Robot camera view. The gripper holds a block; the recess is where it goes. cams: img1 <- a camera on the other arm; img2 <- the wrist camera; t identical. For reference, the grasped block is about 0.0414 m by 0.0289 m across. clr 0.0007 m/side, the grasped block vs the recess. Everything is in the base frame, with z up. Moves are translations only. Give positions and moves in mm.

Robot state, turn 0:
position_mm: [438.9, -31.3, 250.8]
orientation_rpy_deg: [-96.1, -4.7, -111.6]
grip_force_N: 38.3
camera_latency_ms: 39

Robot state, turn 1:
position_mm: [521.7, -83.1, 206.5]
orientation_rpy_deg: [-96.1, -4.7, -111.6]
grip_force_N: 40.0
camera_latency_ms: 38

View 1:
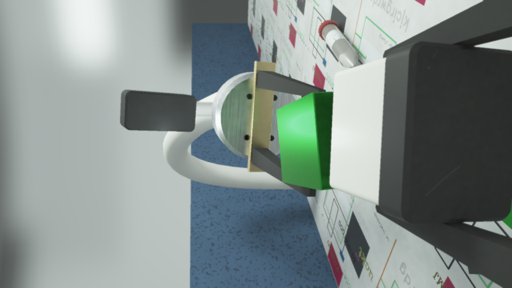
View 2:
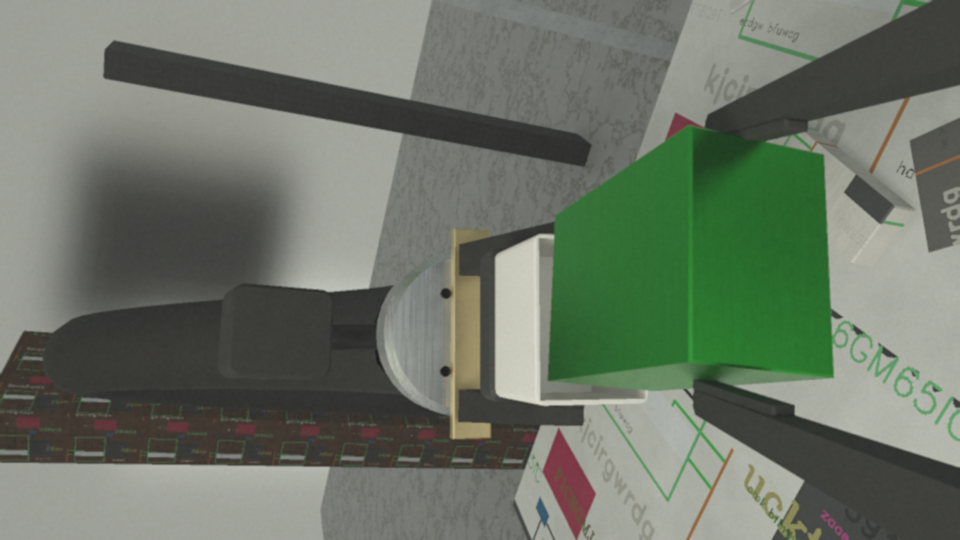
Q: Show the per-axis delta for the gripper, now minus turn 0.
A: [82.8, -51.8, -44.3]
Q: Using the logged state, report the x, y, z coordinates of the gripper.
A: [521.7, -83.1, 206.5]
